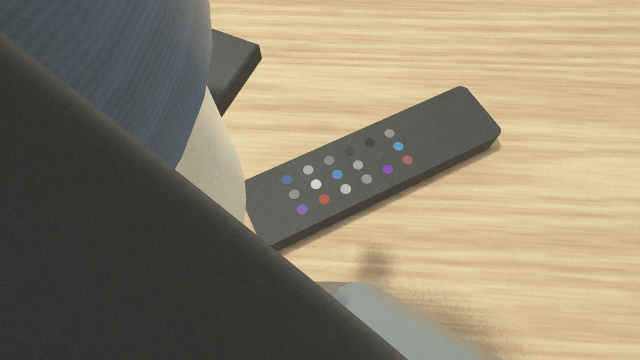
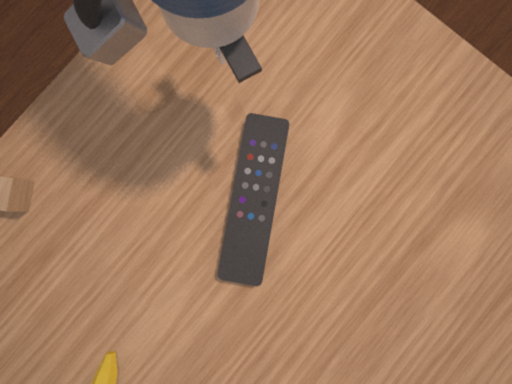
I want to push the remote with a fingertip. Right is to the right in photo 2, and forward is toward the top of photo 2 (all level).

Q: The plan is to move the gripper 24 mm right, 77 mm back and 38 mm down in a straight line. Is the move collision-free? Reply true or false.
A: true
